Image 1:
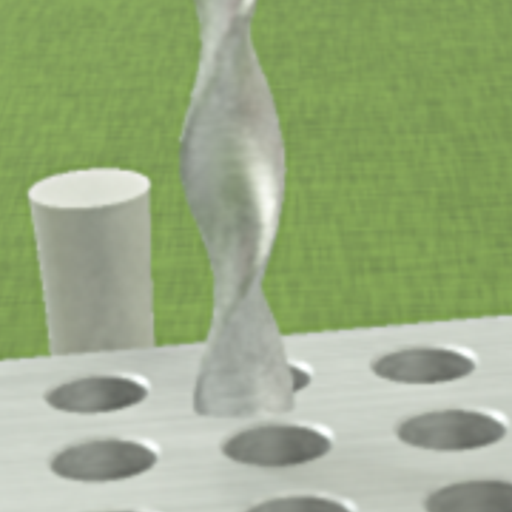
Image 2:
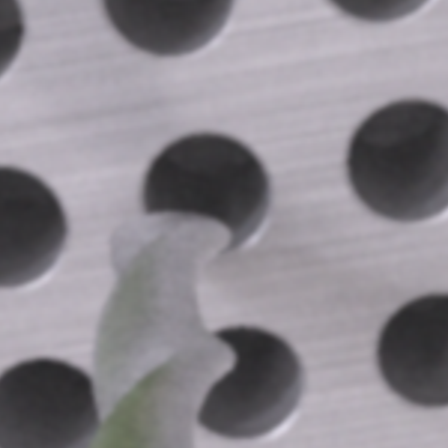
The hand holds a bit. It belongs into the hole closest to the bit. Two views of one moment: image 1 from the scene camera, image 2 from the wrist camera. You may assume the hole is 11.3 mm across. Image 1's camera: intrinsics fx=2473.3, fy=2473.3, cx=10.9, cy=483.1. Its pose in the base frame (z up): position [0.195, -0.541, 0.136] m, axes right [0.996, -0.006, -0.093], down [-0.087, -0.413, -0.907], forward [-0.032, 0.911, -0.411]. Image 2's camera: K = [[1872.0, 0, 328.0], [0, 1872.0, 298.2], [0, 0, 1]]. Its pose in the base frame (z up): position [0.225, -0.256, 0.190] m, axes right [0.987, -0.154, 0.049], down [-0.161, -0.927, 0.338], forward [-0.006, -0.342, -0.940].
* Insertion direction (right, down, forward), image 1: [0.09, 0.91, 0.41]
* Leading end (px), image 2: (170, 238)
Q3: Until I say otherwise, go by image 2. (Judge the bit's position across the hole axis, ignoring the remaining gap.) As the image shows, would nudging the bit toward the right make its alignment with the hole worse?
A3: No
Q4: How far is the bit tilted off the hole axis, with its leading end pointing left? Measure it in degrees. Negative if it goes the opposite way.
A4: 1
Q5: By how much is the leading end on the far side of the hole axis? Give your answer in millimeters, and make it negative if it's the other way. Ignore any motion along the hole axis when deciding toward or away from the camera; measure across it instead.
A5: 3
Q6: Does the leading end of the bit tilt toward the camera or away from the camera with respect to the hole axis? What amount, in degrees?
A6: 2° toward
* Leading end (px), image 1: (244, 409)
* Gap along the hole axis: 5 mm
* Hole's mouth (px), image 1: (277, 442)
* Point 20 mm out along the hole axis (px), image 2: (203, 269)
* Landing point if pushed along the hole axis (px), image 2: (172, 221)
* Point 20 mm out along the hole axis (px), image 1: (267, 263)
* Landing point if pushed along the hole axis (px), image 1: (246, 451)
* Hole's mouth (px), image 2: (206, 196)
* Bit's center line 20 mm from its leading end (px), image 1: (235, 228)
